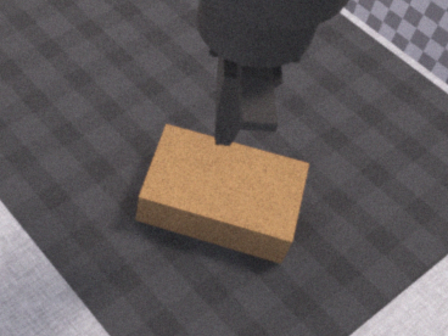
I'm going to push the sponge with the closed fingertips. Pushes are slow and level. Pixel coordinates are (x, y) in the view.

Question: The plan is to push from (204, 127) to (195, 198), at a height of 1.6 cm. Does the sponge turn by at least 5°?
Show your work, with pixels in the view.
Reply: In the view, it goes mostly down.
The center of mass is at (222, 191).
The push's line passes left of the center of mass.
Pushing down, left of the center of mass, turns it counterclockwise.
Answer: Yes.
